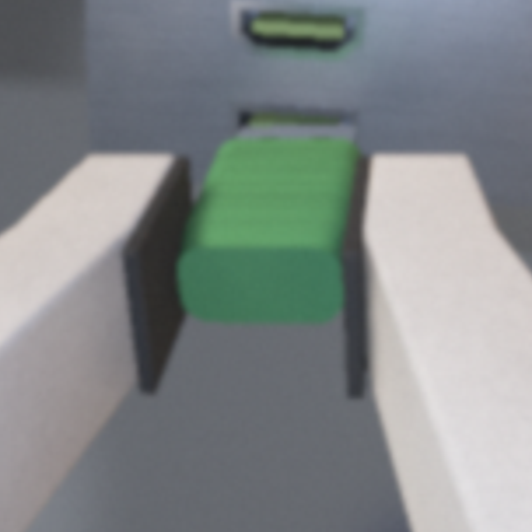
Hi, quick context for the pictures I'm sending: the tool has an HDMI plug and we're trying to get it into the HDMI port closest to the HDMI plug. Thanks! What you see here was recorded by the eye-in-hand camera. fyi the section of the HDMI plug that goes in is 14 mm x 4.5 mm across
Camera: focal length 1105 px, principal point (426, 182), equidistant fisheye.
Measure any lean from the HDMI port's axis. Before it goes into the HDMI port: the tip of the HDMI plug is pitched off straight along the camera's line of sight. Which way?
Toward the lens
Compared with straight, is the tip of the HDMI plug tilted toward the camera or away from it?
The tip is tilted 2° toward the camera.
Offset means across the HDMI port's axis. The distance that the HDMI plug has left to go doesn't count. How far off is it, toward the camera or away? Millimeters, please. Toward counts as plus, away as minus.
+1 mm
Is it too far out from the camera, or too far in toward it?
Too far in toward the camera, 1 mm.
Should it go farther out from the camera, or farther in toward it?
Farther out from the camera, 1 mm.
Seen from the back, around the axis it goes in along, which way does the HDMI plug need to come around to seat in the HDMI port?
Clockwise
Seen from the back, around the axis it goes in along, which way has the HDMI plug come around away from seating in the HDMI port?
Counterclockwise
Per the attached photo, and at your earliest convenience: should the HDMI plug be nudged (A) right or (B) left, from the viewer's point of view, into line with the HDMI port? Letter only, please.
B
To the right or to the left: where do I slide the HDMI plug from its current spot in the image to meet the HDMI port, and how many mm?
To the left, 1 mm
